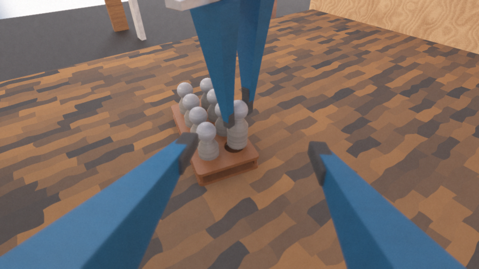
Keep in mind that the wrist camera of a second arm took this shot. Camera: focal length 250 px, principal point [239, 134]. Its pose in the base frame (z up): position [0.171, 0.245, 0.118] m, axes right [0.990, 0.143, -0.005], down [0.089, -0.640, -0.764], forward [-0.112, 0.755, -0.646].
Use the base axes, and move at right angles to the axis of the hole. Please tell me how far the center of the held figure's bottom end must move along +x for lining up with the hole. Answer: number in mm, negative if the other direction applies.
-3.2
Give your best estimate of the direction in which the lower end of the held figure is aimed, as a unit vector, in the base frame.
[-0.03, 0.00, -1.00]
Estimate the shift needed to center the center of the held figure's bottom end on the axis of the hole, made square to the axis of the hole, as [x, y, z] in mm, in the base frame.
[-3.2, -0.9, 0.0]
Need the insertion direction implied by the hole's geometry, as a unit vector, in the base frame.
[0.00, 0.00, -1.00]
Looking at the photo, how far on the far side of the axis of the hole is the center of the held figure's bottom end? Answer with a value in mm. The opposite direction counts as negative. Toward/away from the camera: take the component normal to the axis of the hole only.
0.3
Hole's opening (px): [234, 145]
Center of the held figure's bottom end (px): [237, 142]
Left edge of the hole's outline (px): [224, 146]
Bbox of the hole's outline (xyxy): [224, 139, 244, 152]
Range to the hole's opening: 27.6 cm
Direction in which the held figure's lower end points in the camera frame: [-0.03, 0.76, 0.65]
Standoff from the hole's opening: 4.0 mm
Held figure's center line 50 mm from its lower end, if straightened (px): [236, 104]
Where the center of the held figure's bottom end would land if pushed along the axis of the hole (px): [237, 145]
